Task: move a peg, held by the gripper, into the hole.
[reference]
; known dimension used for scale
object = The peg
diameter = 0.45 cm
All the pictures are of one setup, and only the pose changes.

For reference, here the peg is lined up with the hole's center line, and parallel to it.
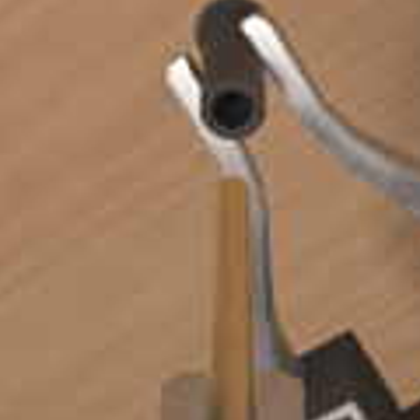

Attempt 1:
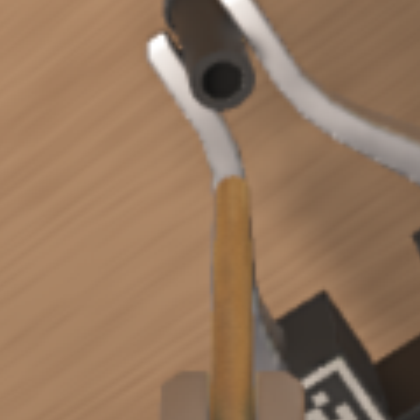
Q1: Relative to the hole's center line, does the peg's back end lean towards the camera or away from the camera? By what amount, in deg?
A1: 2.5° towards
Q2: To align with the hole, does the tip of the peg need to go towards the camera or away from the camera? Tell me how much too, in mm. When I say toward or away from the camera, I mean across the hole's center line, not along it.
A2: 2.2 mm towards

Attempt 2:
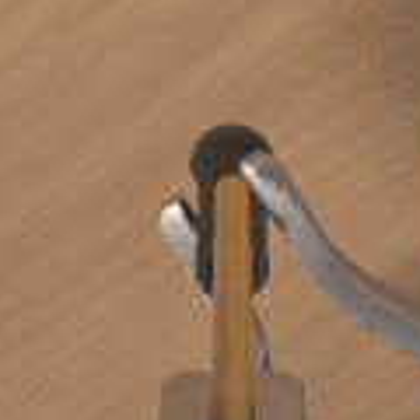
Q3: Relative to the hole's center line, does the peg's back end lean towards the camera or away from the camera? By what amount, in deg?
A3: 0.0°
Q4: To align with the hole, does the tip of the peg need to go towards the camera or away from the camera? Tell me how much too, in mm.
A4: 12.0 mm away

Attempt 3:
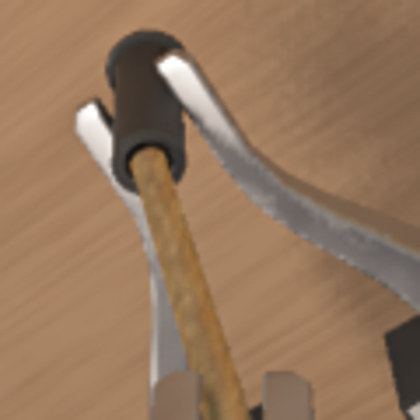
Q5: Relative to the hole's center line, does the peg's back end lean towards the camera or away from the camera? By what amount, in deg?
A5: 7.2° away
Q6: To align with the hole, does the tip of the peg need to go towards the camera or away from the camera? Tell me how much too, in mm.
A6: 2.1 mm away

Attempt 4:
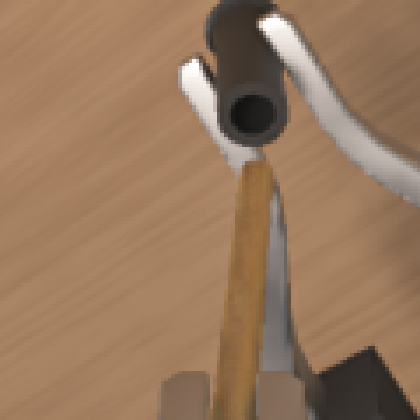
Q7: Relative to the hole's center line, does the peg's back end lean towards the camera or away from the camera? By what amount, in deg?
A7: 3.5° away
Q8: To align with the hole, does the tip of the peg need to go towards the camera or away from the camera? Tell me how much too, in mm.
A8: 2.7 mm towards

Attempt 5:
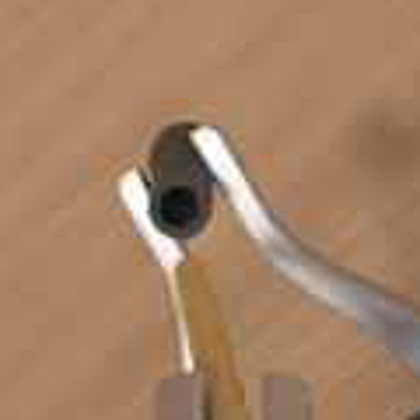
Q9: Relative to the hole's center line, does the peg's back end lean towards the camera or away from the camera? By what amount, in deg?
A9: 1.1° towards
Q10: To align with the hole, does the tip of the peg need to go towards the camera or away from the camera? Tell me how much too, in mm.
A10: 0.0 mm

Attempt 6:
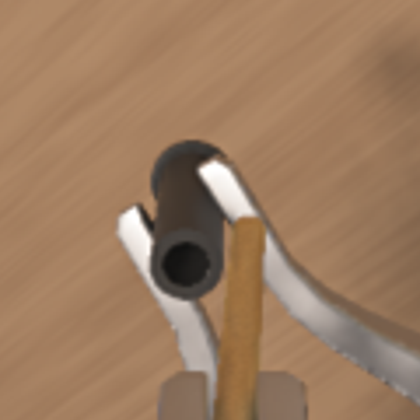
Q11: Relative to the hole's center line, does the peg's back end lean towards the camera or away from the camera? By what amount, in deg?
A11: 0.0°
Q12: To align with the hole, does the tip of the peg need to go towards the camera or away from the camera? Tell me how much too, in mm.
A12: 5.8 mm away

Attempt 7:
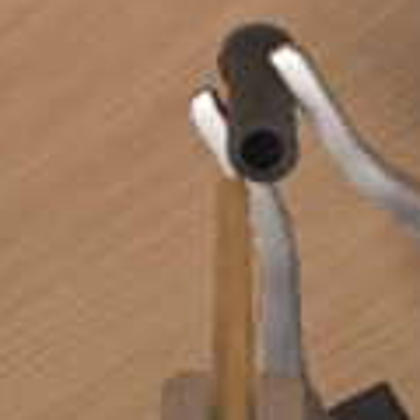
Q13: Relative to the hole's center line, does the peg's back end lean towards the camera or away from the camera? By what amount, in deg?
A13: 0.0°
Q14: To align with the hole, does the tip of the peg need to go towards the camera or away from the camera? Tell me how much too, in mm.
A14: 1.5 mm towards
